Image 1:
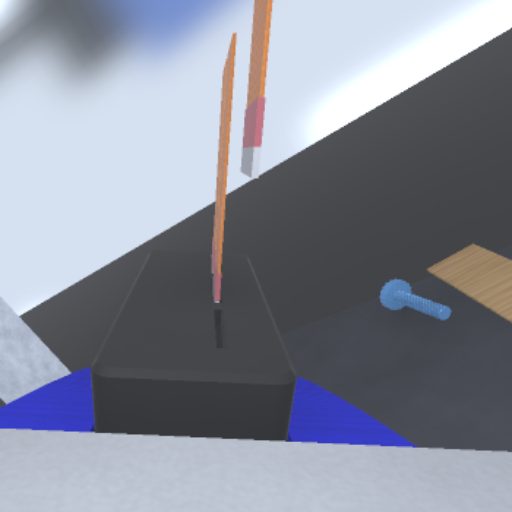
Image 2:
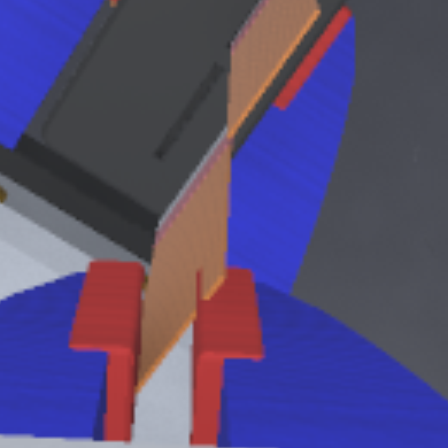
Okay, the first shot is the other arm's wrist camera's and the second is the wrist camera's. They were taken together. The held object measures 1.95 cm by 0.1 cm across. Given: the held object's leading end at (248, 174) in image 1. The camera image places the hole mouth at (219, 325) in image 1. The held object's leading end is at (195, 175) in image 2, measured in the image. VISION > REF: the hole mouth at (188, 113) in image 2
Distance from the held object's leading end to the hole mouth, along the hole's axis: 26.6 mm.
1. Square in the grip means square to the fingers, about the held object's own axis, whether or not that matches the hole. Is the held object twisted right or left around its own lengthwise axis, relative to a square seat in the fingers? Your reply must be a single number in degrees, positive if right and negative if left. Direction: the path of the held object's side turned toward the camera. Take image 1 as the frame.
-30
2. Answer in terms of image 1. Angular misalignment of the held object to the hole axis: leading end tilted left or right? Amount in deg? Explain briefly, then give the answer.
Leading end at (248, 174)
20 mm back along its center line: (260, 24)
If it were straight, that would be at (261, 24)
The difference has a component of 0.9 px left
At about 7.02 px/mm, that's 0.9 / 7.02 = 0.1 mm
Its back end leans asin(0.1 / 20) = 0° that way
Answer: 0 degrees
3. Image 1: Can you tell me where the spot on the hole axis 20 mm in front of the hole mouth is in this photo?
(227, 215)
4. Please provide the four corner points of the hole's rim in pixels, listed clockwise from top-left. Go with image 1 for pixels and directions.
(214, 307), (221, 307), (226, 347), (216, 347)
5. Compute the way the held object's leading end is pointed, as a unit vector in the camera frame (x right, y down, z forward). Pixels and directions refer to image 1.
[-0.03, 0.91, 0.42]
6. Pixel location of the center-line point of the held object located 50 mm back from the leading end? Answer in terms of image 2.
(173, 334)
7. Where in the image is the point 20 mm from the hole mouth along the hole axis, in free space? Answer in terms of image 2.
(181, 150)
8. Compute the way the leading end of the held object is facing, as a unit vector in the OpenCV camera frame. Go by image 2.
[0.07, -0.40, 0.91]
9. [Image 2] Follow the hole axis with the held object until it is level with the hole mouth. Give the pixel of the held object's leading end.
(202, 122)
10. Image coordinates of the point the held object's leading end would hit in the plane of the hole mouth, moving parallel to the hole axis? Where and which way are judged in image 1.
(235, 326)
